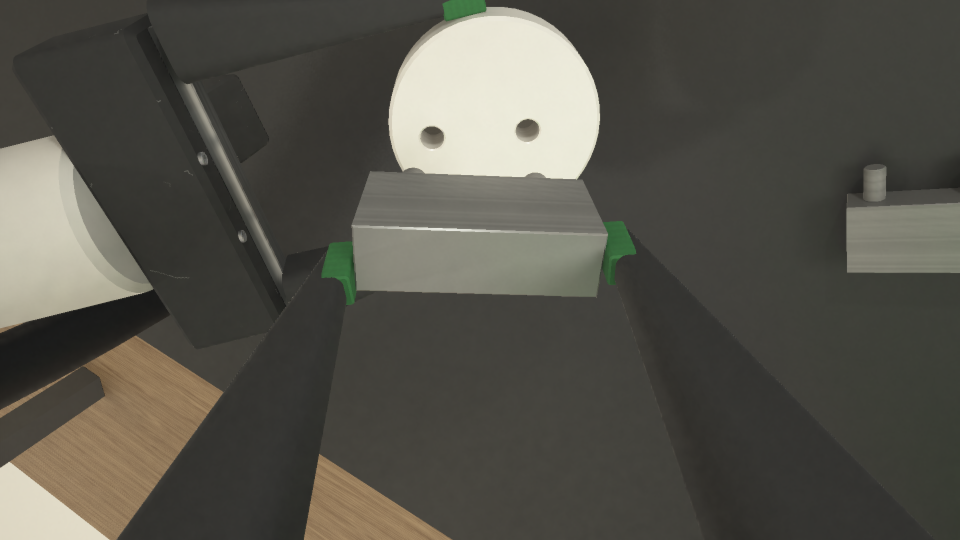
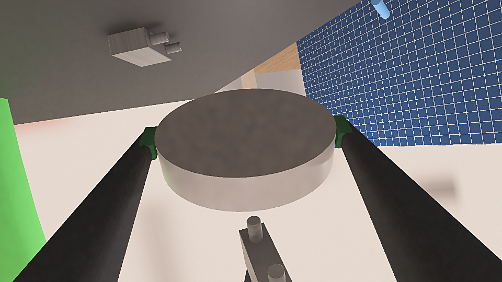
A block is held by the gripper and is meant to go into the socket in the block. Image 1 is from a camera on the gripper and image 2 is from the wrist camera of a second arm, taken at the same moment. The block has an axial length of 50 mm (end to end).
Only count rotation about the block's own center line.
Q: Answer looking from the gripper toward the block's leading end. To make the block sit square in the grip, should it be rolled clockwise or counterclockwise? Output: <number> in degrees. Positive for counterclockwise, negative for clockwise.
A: +7
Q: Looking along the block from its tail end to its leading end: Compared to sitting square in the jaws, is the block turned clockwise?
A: yes
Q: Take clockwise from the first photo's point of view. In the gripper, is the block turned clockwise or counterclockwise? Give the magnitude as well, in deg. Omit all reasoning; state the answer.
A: 7 degrees clockwise
